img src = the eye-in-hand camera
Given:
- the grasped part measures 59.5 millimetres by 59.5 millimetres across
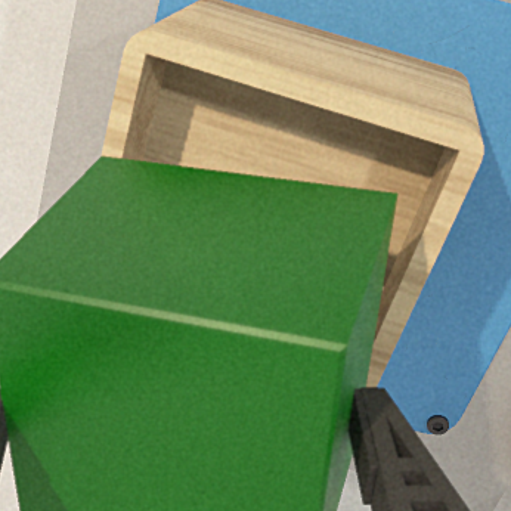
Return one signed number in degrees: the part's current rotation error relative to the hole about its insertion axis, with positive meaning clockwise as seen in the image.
-13

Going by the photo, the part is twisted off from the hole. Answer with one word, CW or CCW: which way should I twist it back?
CW

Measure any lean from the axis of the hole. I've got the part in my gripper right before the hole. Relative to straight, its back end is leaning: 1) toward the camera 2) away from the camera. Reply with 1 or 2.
2

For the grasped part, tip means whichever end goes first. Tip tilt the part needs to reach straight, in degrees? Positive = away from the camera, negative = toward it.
+10°

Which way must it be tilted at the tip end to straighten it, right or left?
left

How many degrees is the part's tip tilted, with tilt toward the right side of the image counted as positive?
2°

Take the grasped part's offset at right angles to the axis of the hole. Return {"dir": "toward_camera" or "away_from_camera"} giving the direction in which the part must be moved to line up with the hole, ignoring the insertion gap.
{"dir": "toward_camera"}

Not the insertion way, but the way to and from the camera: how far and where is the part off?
8 mm too far from the camera

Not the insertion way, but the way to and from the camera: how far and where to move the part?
8 mm closer to the camera
